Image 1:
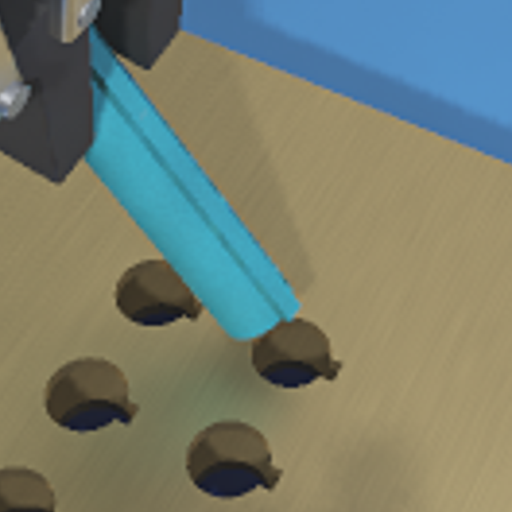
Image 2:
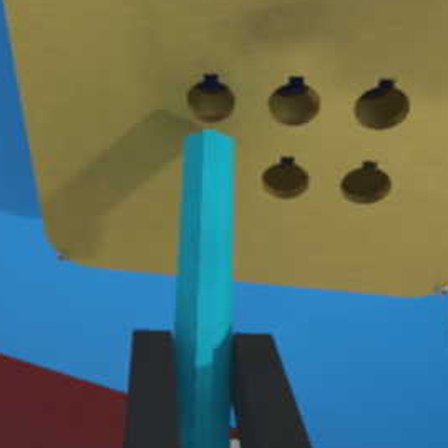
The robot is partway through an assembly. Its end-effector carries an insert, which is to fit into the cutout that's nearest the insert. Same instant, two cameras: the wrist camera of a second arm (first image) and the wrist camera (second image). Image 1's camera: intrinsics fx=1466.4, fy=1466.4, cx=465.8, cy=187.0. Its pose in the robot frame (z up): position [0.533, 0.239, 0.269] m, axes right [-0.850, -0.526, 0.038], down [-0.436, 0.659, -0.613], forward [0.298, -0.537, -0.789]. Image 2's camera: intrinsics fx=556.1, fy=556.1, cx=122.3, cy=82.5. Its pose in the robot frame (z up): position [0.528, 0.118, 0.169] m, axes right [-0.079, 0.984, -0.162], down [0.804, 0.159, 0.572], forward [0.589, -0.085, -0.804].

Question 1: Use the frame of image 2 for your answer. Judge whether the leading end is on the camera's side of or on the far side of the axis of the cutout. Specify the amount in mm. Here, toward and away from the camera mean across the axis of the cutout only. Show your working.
Image 2: leading end at (208, 141), cutout at (210, 101)
Image 1: leading end at (258, 308), cutout at (291, 352)
Let g be the gap along the axis, d the offset away from image 2's camera, and s the offset to the right in image 2
s ≈ 0.2 mm
In image 2 it looks 11.4 mm out along the axis: 0.53 g + 0.85 d = 11.4
In image 1 it looks -6.1 mm across the axis (right is positive): -0.89 d - 0.46 s = -6.1
Solving: g = 10.7 mm, d = 6.8 mm
So: Far side, 6.8 mm
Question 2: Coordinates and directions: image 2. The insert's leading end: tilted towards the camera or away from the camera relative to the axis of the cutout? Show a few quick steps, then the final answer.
If it were straight, the insert would be seen about 36° from end-on
It's seen about 70° from end-on
Its back end leans 70 - 36 = 34° away from the camera, so its leading end points towards the camera
So: Towards
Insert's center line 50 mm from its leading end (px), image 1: (101, 110)
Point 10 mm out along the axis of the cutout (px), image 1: (292, 324)
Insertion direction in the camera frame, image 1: [-0.11, 0.58, 0.80]
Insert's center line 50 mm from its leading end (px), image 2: (202, 328)
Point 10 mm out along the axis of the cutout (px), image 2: (209, 120)
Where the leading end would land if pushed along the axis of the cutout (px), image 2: (209, 120)
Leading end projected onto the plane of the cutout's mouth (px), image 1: (258, 337)
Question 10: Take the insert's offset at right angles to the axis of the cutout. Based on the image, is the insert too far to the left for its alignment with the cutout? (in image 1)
Yes
